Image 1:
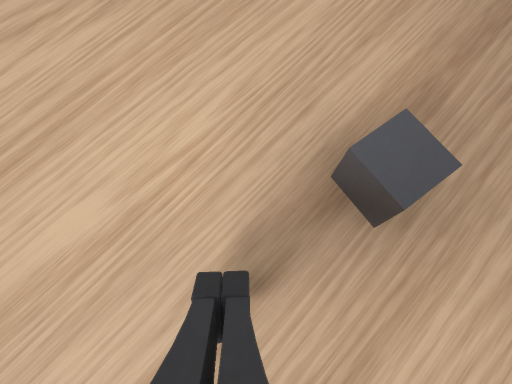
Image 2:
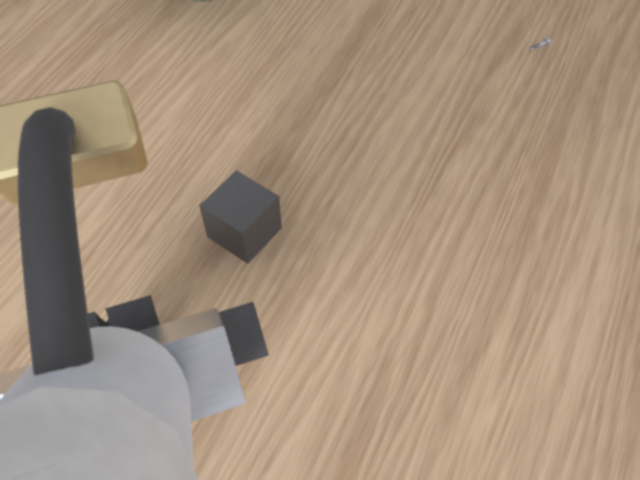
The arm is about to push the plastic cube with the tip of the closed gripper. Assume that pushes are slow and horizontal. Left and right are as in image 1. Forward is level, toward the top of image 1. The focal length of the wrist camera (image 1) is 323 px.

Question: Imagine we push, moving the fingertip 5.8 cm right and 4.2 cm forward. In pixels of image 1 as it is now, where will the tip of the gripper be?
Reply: [364, 189]

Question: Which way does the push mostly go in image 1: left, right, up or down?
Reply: right

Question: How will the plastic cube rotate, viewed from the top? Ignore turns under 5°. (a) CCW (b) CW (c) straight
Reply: c
